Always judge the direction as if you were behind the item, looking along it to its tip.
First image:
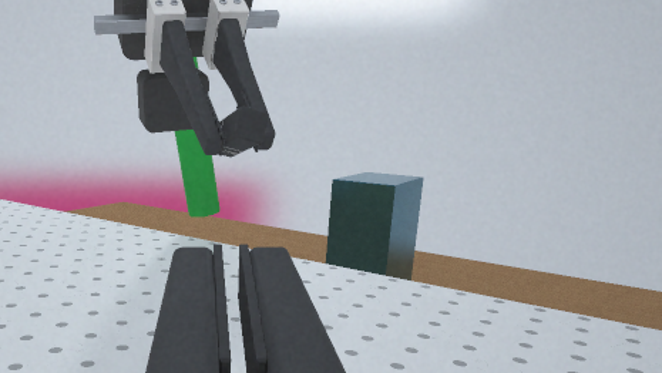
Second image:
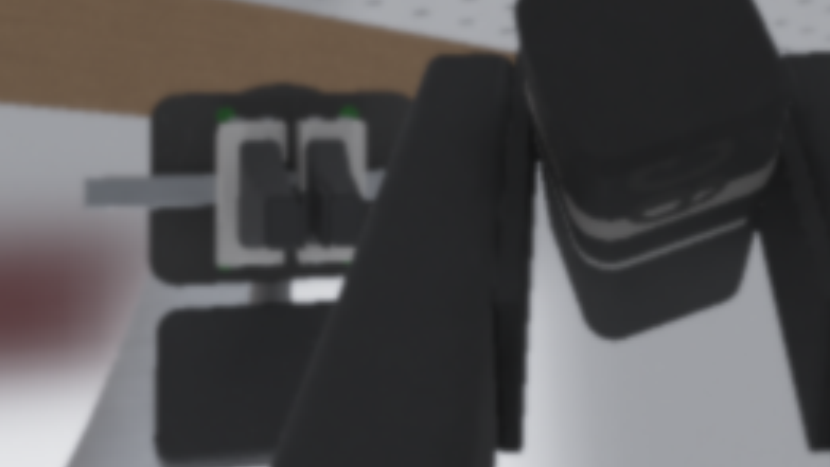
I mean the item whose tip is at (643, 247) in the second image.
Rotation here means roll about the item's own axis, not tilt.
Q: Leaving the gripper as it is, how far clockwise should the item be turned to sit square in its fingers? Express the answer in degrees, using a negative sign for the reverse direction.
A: 19.3
